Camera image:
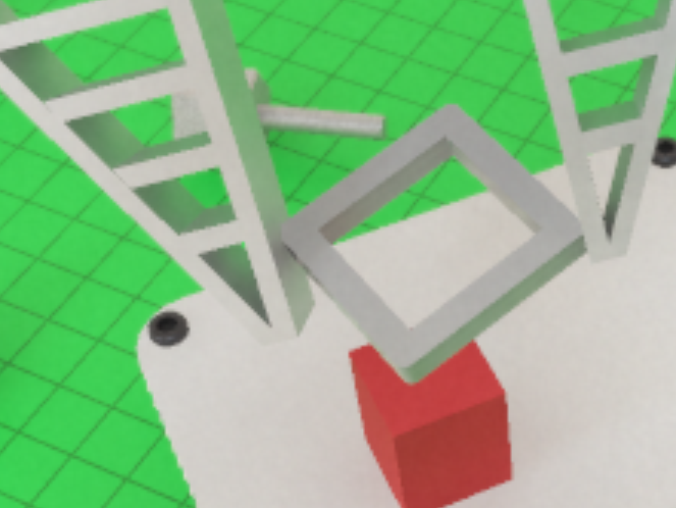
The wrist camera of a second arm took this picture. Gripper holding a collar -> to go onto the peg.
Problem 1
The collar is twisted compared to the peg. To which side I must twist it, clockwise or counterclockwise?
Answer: Clockwise

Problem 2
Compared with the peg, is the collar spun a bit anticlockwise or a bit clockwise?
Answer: anticlockwise
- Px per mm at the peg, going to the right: 8.1
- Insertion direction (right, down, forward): [0.01, 0.63, 0.78]

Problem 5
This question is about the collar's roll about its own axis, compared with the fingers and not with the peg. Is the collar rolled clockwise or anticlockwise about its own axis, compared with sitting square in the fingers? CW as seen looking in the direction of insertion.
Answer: Anticlockwise
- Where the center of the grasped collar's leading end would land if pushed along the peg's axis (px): (445, 321)

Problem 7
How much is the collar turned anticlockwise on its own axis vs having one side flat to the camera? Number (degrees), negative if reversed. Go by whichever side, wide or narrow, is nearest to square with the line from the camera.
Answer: +18
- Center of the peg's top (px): (426, 371)

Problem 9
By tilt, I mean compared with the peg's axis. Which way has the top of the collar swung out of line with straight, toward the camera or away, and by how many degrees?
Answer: Toward the camera, 7°

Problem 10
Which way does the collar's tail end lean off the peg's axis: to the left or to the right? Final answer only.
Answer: Left

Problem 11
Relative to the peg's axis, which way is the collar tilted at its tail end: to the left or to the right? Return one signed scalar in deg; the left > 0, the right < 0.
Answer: +10
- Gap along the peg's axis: 0.0135 m
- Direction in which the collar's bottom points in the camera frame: [0.16, 0.49, 0.86]

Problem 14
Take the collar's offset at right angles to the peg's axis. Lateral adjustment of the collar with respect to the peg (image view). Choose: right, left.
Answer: Left

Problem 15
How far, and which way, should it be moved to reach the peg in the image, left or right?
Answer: 3.2 mm left

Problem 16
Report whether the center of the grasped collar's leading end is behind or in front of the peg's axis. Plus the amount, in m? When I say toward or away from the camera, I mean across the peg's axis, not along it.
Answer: 0.0079 m behind

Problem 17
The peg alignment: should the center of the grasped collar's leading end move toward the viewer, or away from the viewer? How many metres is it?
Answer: 0.0079 m toward
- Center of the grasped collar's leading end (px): (436, 248)
